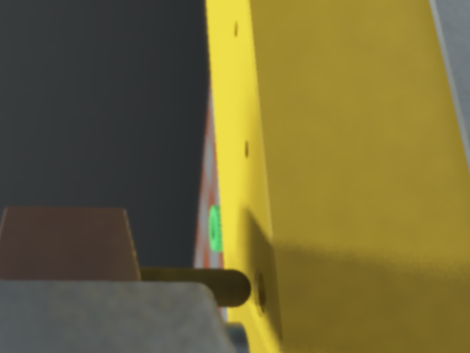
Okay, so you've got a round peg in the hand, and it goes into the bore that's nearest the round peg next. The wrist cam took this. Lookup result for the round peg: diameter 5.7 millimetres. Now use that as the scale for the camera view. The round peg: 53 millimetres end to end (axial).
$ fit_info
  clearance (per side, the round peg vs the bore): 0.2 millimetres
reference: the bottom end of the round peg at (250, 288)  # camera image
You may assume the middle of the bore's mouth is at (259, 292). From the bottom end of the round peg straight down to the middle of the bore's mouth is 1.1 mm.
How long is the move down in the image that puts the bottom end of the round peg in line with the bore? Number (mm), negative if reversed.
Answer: 0.6
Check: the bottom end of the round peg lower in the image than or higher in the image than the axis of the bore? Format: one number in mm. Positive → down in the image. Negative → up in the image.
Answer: -0.6
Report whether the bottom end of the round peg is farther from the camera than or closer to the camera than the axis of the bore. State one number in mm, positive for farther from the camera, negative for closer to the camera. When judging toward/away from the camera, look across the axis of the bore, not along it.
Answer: 1.0
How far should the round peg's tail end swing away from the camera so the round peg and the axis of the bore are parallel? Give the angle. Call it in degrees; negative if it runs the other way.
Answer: 3
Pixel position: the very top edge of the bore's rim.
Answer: (258, 271)
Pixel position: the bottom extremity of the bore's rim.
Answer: (260, 313)
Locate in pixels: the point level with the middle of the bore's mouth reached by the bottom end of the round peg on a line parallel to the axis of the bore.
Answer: (257, 288)
